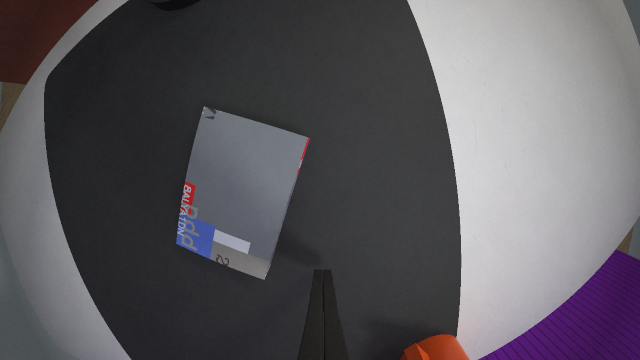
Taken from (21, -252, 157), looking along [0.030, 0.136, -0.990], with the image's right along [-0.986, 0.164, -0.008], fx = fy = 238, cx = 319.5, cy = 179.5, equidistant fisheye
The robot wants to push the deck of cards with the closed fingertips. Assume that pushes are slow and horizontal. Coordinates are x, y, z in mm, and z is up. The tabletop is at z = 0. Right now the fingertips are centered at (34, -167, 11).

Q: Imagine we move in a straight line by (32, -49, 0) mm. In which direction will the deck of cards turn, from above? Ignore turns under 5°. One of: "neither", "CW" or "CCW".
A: neither
